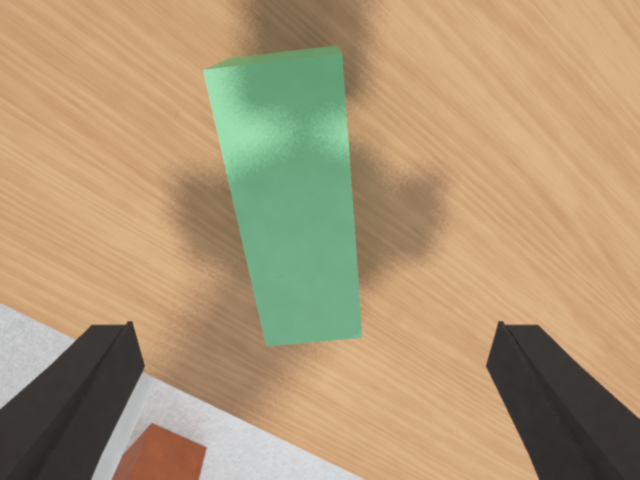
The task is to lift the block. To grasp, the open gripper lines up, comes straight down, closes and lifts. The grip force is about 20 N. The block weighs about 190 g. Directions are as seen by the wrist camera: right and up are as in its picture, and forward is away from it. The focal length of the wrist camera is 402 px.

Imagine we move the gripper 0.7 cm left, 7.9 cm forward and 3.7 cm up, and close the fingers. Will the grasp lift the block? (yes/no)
yes

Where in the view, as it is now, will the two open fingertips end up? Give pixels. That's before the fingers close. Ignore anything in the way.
[208, 204] and [393, 205]

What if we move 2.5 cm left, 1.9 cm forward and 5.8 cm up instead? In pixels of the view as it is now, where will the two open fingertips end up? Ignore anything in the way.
[79, 106] and [368, 107]
